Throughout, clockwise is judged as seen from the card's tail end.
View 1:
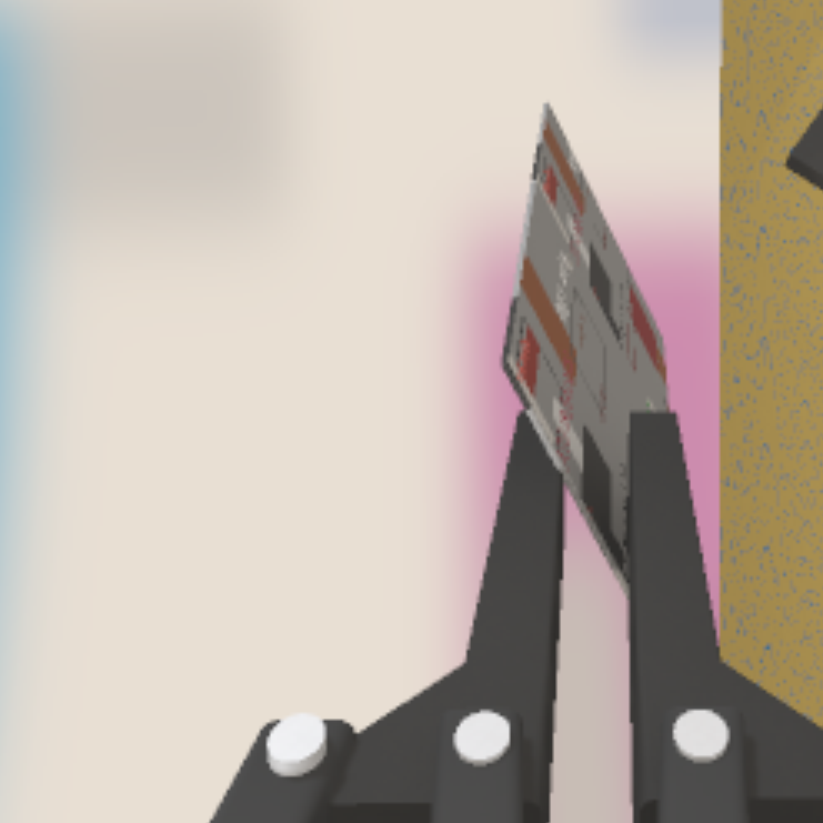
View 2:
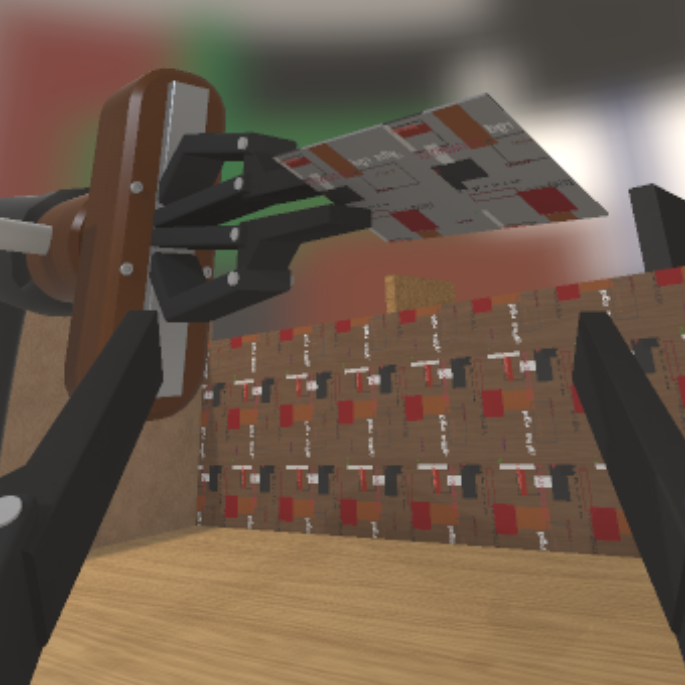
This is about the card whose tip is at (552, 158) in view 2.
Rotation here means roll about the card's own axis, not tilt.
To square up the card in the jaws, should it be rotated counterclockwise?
no
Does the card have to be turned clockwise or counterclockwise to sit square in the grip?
clockwise
